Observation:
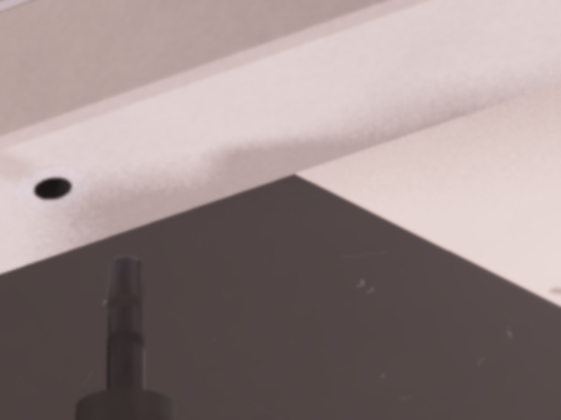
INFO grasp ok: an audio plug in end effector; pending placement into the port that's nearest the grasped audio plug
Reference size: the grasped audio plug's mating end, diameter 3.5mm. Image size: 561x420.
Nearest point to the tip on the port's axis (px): (59, 243)
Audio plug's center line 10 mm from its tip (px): (125, 363)

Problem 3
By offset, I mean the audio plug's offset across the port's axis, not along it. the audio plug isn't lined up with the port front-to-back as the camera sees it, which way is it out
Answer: back, away from the camera

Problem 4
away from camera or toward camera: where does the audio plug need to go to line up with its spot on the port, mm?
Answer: toward camera, 5 mm
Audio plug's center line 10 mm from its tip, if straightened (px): (142, 358)

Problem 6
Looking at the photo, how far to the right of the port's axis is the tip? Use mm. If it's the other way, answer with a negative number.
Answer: 6

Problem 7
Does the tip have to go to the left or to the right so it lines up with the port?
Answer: Left
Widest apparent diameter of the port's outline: 40 px
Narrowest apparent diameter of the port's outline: 23 px

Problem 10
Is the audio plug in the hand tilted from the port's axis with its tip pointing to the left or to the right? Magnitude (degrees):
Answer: 9 degrees right

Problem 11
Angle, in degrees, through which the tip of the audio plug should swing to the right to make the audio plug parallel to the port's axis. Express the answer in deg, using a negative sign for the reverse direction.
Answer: -9
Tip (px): (125, 261)
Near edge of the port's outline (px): (50, 176)
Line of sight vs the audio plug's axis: 63 degrees

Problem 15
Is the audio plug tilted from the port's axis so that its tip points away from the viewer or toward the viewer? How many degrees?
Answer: 4 degrees toward

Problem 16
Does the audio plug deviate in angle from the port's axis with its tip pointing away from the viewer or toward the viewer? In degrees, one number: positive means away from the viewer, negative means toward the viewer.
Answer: -4
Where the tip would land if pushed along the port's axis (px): (116, 206)
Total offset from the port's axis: 8 mm
